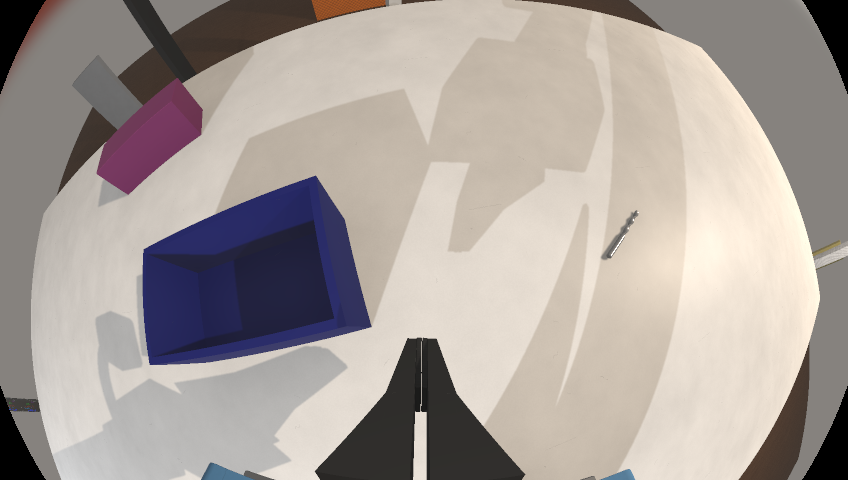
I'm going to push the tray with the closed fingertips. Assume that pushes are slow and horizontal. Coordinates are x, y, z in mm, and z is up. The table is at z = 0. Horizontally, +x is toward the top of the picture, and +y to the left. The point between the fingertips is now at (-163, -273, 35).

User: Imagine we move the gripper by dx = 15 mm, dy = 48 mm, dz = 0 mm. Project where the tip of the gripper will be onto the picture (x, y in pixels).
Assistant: (316, 312)

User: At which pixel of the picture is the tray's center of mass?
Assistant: (248, 291)

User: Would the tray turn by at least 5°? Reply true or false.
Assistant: false
